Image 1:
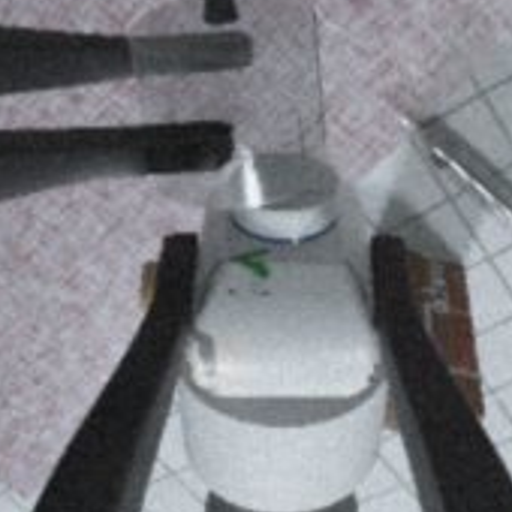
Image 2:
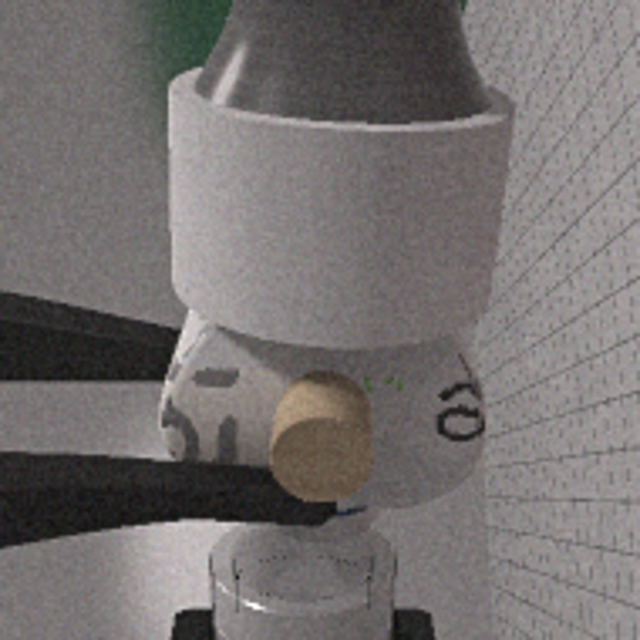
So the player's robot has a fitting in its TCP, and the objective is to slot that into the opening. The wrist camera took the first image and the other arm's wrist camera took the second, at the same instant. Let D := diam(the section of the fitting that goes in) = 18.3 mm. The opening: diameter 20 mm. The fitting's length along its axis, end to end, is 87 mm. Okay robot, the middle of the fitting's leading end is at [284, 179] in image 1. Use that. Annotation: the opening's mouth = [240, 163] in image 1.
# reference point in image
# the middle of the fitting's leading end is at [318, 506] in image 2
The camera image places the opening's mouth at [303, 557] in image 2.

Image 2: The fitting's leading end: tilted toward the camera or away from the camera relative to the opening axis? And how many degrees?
6° away
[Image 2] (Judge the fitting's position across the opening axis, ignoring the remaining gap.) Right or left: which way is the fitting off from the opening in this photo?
It's off to the right.
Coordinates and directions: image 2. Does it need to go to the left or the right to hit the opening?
left
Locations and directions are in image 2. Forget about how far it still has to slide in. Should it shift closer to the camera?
Yes
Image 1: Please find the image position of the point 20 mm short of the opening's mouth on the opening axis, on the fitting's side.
[254, 267]
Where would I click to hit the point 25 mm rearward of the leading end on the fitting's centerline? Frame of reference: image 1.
[283, 298]
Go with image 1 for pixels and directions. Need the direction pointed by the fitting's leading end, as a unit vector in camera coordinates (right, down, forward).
[0.02, -0.80, -0.60]
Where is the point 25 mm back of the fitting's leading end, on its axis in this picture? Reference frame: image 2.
[327, 355]
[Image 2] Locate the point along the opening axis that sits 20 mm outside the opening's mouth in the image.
[303, 432]
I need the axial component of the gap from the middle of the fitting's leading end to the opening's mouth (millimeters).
4.7
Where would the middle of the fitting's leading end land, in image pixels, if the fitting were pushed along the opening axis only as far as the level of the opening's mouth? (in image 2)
[318, 533]
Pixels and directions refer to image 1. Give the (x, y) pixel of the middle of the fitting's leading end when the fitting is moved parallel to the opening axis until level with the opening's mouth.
[282, 154]
